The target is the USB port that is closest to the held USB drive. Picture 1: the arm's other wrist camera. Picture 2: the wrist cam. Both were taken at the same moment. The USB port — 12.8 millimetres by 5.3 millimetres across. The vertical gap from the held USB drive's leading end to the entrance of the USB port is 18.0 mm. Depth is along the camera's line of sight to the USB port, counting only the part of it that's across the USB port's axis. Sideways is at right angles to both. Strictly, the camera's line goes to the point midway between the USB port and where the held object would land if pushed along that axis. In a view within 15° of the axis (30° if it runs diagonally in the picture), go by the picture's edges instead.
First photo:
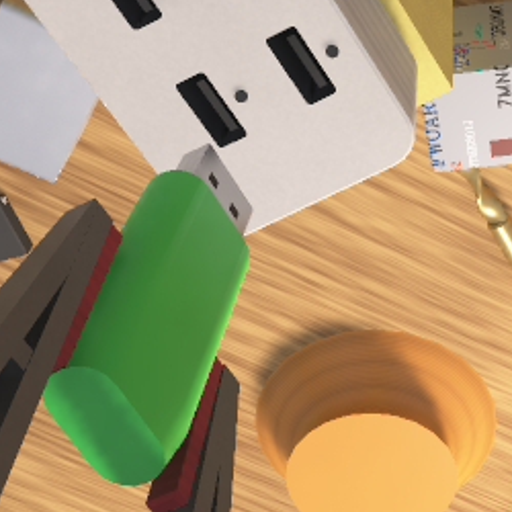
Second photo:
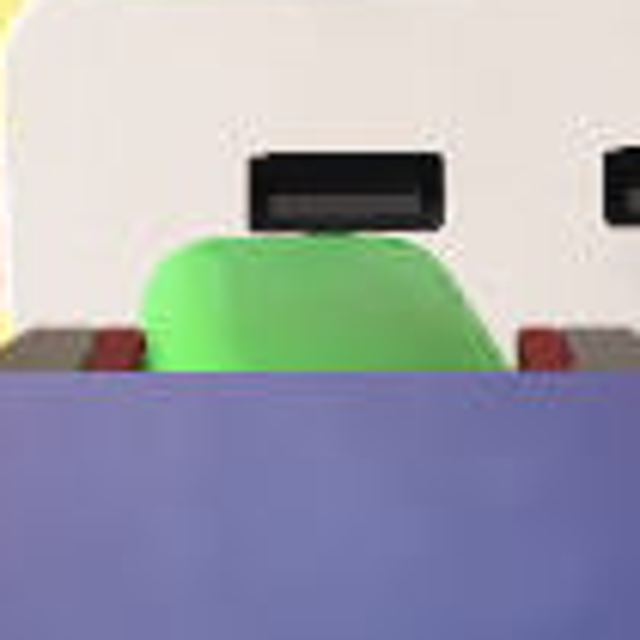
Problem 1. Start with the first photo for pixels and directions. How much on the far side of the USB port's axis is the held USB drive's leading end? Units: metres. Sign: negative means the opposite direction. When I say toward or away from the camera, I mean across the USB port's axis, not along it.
0.0001
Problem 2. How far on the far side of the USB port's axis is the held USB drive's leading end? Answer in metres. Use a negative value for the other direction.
0.0001
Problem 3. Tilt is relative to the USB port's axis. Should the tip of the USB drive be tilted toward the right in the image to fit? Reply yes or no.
no
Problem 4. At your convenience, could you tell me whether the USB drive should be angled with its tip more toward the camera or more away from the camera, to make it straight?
Toward
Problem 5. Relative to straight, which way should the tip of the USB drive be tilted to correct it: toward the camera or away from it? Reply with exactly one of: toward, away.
toward
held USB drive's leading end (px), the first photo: x=219, y=182
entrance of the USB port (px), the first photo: x=211, y=110
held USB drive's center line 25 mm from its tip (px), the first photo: x=173, y=280
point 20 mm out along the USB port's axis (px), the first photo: x=185, y=179
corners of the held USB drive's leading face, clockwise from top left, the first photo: x=182, y=154, x=210, y=141, x=254, y=209, x=227, y=221
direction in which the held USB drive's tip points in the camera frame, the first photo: [0.01, -0.38, 0.92]
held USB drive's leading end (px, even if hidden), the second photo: x=286, y=282
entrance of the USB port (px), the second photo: x=345, y=192
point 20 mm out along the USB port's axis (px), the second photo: x=343, y=239
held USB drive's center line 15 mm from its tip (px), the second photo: x=301, y=324
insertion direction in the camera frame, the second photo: [0.00, -0.16, 0.99]
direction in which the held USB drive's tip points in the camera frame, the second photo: [-0.08, -0.16, 0.98]
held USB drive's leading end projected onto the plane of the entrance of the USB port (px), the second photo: x=293, y=237
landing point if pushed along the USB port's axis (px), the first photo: x=239, y=120
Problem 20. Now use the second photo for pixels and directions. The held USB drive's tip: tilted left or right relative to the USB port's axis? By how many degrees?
4 degrees left
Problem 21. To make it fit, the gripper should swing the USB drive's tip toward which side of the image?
Right
